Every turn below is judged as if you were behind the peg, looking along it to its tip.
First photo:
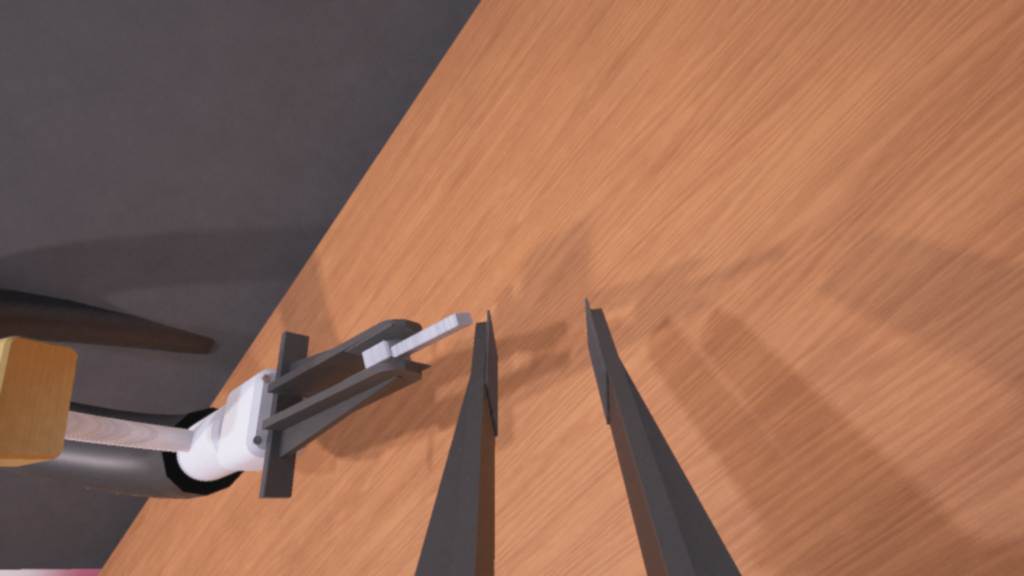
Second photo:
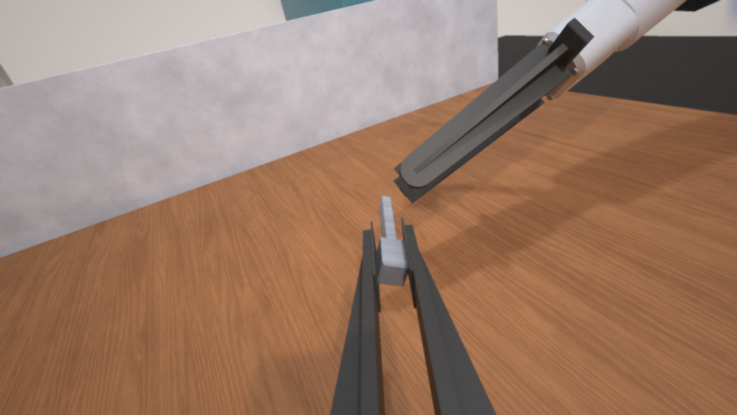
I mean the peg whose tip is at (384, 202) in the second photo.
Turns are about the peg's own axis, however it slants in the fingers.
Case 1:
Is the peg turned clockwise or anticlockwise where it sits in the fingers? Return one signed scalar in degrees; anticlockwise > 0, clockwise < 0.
-18
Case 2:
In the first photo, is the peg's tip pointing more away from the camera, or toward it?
Toward
